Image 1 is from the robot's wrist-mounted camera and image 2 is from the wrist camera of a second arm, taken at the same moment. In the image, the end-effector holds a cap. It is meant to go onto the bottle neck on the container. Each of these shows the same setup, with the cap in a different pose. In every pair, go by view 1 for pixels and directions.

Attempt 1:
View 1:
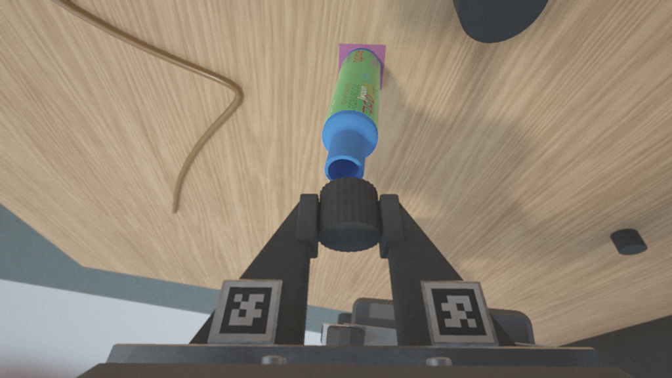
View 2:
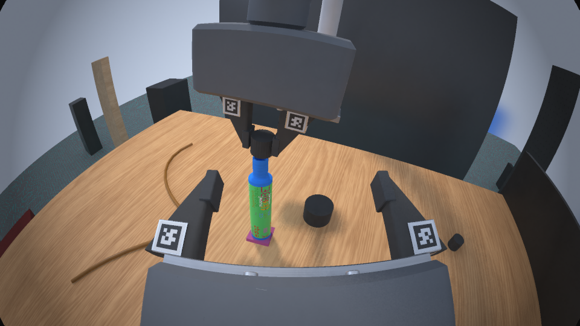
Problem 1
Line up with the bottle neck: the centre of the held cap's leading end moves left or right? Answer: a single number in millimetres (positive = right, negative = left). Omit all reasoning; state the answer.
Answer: -3.1

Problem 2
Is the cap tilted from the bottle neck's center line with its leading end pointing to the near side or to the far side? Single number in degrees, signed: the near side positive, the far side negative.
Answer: 8.7

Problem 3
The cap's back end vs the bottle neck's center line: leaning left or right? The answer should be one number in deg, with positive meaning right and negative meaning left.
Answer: 7.3
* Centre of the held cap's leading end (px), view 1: [348, 195]
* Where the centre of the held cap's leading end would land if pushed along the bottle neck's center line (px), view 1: [350, 180]
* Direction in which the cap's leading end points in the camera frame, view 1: [0.01, -0.78, 0.62]

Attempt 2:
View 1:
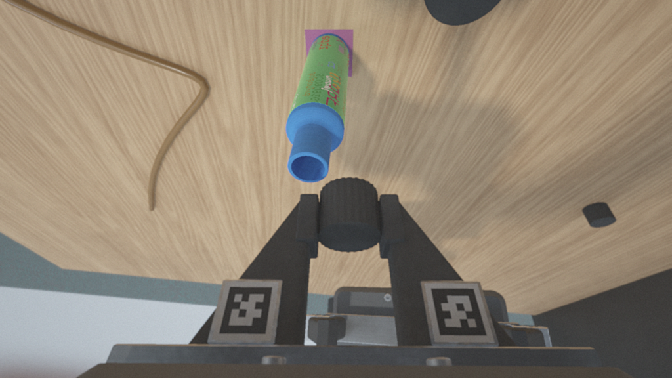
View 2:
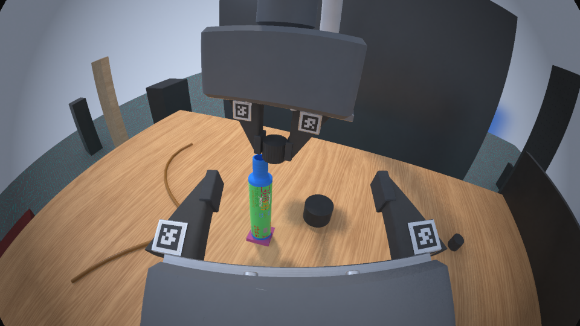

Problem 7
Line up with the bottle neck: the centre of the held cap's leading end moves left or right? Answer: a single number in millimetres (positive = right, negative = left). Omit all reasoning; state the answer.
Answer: -16.6

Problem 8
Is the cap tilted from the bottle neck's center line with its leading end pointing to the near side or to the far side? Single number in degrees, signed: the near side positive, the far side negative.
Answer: 5.8

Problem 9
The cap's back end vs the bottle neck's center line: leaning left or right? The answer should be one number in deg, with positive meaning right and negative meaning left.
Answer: 3.4
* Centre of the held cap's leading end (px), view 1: [348, 195]
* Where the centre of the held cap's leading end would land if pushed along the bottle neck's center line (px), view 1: [349, 183]
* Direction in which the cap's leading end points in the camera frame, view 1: [0.01, -0.78, 0.62]
